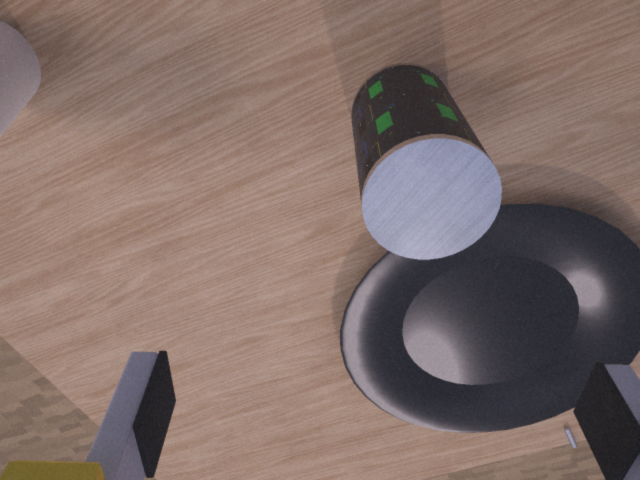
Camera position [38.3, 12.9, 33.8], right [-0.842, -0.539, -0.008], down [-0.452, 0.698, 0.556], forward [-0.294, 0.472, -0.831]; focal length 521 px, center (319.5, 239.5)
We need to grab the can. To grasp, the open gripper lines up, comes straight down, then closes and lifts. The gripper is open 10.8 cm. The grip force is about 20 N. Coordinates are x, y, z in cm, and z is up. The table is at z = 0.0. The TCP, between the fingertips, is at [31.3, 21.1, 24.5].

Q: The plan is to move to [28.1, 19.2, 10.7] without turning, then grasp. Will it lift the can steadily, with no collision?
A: Yes
